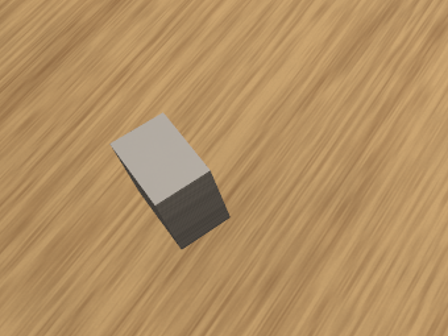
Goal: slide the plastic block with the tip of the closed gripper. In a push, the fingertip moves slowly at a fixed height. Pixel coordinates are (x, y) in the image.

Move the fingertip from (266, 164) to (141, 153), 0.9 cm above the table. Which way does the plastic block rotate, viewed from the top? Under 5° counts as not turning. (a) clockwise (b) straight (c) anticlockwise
c

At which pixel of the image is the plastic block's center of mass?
(172, 182)
